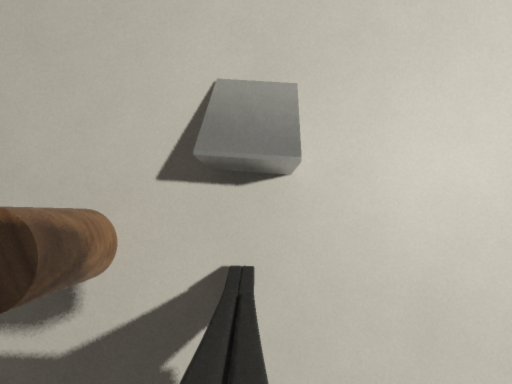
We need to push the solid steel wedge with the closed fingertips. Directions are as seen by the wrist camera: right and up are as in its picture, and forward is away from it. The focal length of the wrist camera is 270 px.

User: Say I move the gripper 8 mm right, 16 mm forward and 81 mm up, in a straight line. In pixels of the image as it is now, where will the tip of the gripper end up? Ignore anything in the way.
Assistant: (255, 140)

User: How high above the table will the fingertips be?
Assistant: -4 mm

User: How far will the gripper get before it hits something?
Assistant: About 24 mm

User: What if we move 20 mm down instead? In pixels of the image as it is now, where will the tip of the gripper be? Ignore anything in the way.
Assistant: (242, 317)

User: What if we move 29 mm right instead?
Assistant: (294, 281)
